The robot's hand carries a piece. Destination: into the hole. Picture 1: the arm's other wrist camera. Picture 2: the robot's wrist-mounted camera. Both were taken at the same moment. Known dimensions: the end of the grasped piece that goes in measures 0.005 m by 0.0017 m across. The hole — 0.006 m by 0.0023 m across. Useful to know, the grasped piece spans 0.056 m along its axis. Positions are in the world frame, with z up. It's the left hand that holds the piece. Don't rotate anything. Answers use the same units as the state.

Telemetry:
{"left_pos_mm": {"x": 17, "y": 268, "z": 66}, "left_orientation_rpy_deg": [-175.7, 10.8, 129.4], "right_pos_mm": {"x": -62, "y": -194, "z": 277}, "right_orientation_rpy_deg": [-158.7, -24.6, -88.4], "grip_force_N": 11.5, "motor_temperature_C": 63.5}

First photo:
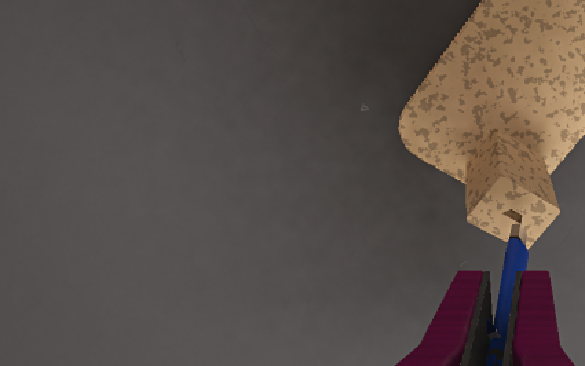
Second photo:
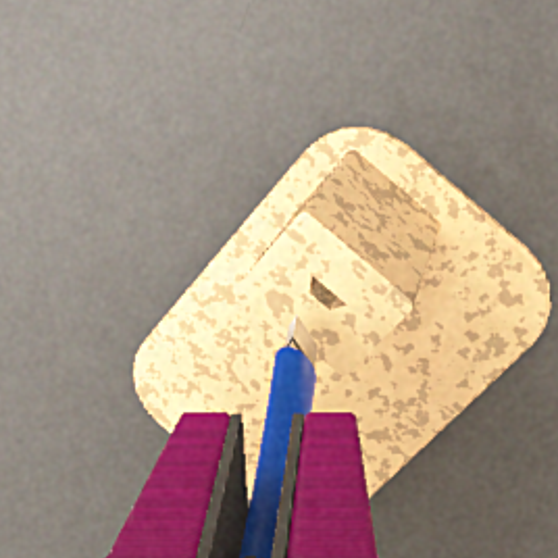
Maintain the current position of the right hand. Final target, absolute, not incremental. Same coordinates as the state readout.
{"x": -62, "y": -194, "z": 277}
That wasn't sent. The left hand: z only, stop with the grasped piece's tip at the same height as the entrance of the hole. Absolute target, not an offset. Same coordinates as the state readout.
{"x": 17, "y": 268, "z": 58}
